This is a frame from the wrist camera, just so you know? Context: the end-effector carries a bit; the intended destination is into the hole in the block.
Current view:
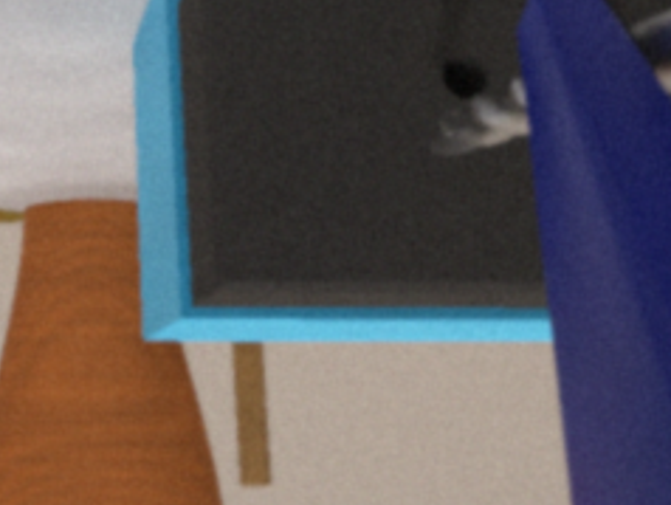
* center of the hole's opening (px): (465, 76)
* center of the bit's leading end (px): (446, 133)
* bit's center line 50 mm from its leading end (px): (611, 74)
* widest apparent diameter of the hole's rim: 49 px
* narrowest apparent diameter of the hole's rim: 43 px
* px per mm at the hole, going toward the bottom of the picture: 8.2
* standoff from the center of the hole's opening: 7 mm
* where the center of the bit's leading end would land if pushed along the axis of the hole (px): (426, 146)
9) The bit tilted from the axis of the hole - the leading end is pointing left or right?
right
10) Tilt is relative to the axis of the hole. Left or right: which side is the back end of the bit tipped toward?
Left
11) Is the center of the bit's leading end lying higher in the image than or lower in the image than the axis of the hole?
lower
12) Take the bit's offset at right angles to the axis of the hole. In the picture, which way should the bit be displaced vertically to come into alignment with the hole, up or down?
Up
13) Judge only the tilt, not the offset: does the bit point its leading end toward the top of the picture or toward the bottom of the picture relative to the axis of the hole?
up
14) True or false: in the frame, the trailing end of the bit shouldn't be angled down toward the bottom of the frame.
True
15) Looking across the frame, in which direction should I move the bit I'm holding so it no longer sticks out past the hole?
To the right.
